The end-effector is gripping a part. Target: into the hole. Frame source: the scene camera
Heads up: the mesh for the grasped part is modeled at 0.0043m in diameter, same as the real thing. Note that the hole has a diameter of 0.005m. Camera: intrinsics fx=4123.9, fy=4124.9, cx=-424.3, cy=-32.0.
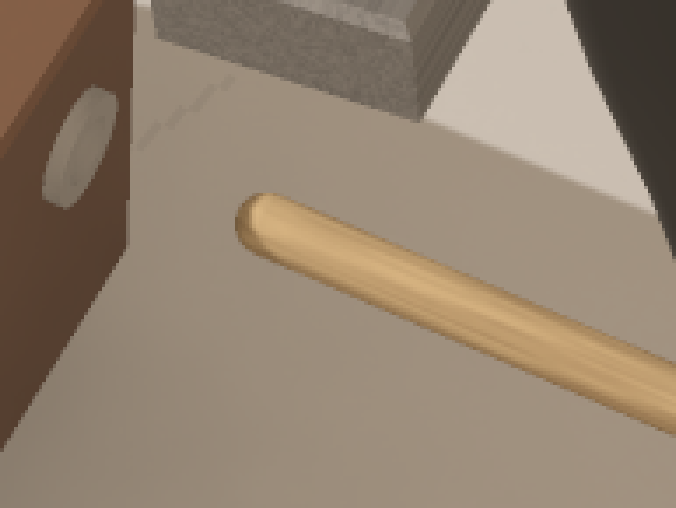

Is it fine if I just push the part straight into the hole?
Yes. It's lined up and straight, so push it straight in.
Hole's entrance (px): (88, 150)
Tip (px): (238, 212)
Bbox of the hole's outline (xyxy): [71, 116, 105, 185]
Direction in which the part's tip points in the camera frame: [-0.85, -0.37, 0.37]
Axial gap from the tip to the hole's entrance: 10.9 mm
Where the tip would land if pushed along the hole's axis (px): (90, 147)
